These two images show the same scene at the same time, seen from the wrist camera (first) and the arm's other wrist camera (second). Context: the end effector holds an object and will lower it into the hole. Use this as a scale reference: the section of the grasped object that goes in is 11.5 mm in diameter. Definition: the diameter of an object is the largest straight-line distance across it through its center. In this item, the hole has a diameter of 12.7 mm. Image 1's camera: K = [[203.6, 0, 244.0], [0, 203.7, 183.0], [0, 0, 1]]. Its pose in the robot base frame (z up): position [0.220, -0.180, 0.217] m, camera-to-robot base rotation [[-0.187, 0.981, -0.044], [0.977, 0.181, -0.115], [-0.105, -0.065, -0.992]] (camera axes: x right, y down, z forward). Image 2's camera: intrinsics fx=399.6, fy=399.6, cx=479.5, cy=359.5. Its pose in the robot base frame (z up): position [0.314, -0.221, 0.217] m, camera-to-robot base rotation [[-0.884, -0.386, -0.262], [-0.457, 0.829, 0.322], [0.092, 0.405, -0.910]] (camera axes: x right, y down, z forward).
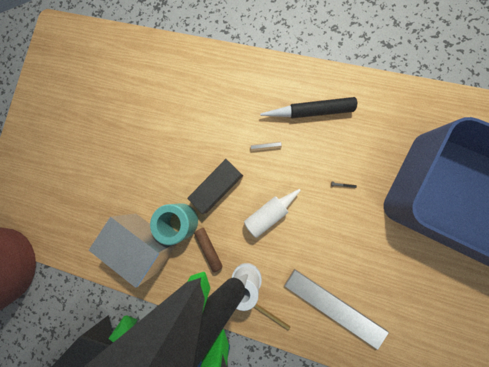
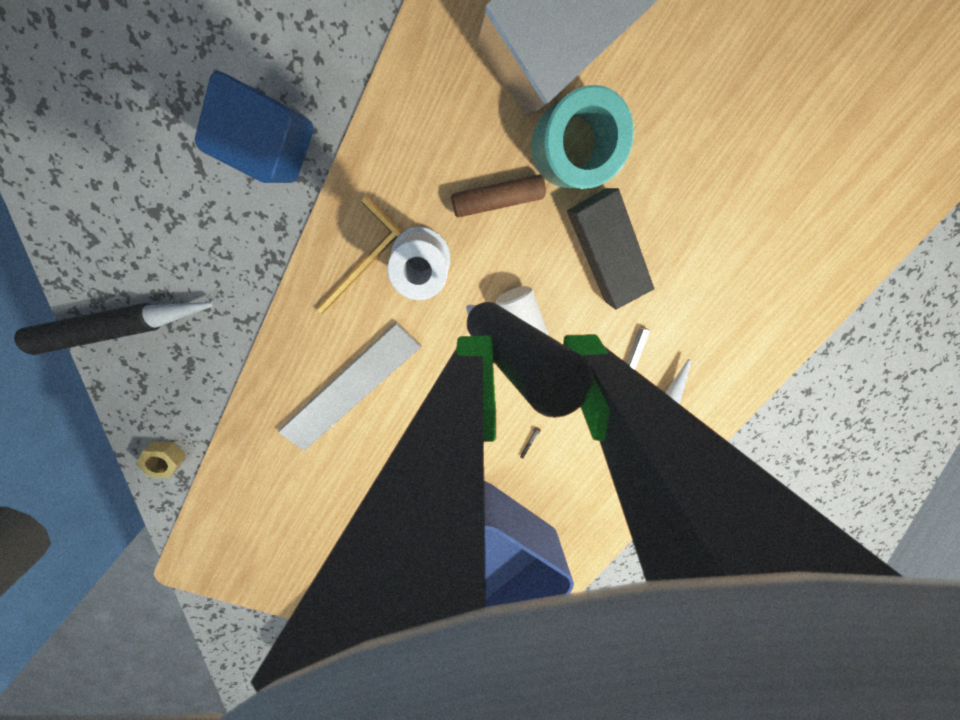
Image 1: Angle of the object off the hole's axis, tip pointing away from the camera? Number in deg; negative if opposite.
3.1
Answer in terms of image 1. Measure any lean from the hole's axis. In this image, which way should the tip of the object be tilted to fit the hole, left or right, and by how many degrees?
Left, 9.5 degrees
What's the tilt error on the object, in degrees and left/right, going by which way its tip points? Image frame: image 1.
9.5° right
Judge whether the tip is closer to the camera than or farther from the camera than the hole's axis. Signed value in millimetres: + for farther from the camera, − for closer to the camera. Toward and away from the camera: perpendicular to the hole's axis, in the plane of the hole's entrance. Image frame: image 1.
-24
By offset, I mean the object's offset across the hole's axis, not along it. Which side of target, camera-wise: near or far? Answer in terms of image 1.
Near.
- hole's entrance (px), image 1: (242, 295)
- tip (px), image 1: (246, 275)
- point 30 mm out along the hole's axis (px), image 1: (238, 315)
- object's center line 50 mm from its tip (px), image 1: (224, 301)
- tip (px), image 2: (468, 307)
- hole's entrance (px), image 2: (417, 271)
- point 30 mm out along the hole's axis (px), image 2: (413, 287)
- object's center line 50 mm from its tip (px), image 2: (500, 334)
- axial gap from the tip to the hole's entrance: 19 mm
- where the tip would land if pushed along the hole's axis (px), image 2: (465, 295)
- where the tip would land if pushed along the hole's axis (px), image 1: (248, 267)
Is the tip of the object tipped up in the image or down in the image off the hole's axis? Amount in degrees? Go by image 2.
down, 6.7°
